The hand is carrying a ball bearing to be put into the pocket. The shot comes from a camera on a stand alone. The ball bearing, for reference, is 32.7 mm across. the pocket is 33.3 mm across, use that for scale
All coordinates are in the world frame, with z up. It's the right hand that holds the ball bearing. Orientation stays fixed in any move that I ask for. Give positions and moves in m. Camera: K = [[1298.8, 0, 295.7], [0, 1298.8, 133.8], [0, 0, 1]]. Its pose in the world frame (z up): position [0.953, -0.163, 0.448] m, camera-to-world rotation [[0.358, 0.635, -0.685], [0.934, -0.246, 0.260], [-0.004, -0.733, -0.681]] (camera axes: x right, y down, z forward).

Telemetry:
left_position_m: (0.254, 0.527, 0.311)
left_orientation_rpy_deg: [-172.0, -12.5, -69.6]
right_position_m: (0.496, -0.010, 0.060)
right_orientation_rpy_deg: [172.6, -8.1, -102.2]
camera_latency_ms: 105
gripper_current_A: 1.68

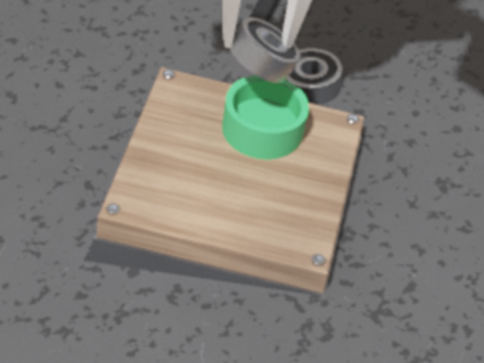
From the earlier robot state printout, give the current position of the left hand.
(0.254, 0.527, 0.311)
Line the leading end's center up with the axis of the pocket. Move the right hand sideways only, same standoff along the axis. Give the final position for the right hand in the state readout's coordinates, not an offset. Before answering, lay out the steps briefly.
Now at (0.496, -0.010, 0.060)
Move by (0.010, 0.004, -0.001)
x: 0.496 + 0.010 = 0.506
y: -0.010 + 0.004 = -0.006
z: 0.060 - 0.001 = 0.059
Answer: (0.506, -0.006, 0.059)
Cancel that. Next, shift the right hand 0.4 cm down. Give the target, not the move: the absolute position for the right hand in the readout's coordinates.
(0.496, -0.010, 0.056)
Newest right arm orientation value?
[172.6, -8.1, -102.2]
